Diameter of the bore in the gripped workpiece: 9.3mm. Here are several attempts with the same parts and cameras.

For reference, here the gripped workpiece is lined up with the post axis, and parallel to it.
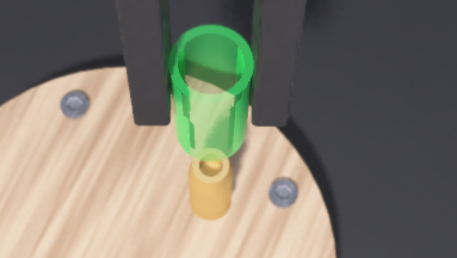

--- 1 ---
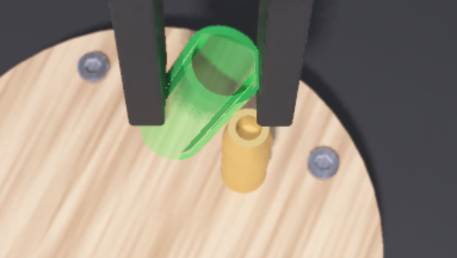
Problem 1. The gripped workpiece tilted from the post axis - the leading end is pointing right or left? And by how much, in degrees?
17° left
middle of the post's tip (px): (248, 127)
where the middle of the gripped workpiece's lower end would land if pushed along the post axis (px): (174, 130)

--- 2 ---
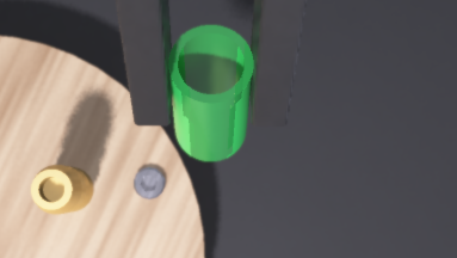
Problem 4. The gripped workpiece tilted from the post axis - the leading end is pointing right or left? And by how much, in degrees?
1° right
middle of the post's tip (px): (51, 189)
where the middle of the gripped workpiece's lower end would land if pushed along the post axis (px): (210, 130)

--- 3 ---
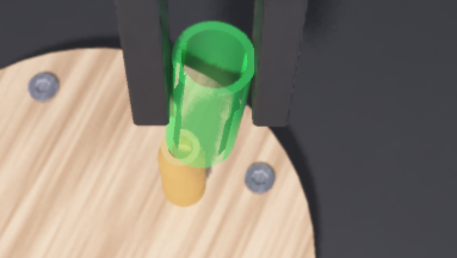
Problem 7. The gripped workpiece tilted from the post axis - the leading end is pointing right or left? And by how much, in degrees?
5° left
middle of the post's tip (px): (180, 147)
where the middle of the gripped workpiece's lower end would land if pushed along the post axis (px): (201, 158)

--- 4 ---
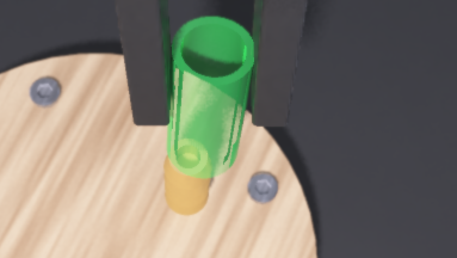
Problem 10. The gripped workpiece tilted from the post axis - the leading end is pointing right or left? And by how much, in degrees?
1° left
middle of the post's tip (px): (188, 156)
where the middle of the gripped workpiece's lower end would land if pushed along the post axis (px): (200, 169)

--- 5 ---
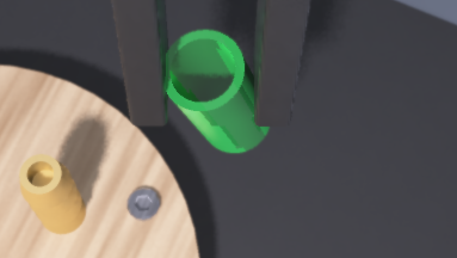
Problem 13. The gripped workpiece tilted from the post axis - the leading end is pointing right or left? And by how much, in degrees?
12° right
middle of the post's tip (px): (40, 174)
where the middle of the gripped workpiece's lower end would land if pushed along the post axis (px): (235, 127)
